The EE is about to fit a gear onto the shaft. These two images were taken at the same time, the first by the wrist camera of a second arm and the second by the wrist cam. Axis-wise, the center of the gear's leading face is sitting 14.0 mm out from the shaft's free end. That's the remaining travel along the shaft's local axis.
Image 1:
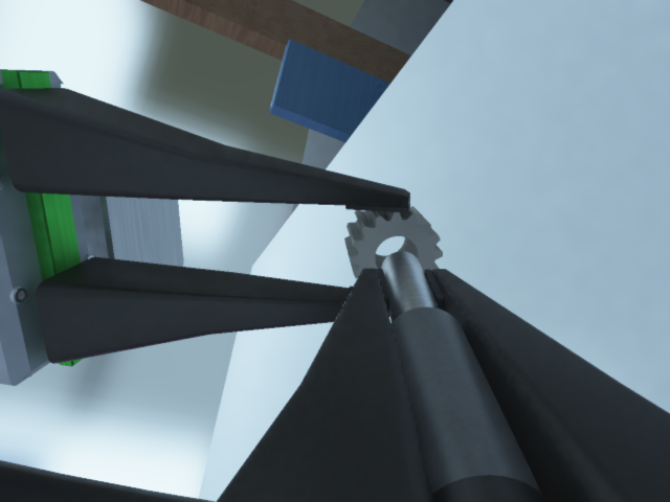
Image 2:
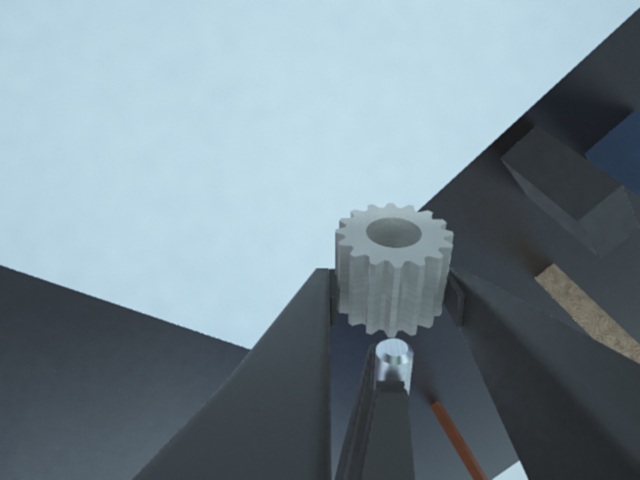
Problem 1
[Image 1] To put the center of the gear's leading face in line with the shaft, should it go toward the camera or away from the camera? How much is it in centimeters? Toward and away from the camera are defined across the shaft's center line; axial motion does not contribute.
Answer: Toward, 0.25 cm
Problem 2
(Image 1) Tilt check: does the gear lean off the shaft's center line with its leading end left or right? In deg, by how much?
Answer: Right, 4°
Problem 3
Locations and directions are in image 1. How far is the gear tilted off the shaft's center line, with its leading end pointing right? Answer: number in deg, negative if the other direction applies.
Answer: 4
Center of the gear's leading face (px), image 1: (396, 257)
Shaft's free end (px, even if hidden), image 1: (400, 267)
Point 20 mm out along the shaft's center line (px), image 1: (392, 241)
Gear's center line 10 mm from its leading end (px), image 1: (390, 245)
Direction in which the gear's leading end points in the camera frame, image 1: [0.07, 0.31, -0.95]
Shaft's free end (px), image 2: (394, 347)
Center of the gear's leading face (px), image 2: (388, 298)
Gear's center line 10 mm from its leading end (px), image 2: (391, 264)
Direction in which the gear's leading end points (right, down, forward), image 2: [0.02, 0.83, 0.56]
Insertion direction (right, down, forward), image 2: [0.01, 0.87, 0.50]
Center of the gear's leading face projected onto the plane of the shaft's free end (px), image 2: (384, 345)
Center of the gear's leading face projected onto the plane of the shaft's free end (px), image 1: (403, 277)
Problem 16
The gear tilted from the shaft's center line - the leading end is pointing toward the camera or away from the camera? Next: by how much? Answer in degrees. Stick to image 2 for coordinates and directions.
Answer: Away, 5°
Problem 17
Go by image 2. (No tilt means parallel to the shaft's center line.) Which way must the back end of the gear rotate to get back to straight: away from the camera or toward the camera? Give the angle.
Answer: Away from the camera, 5°
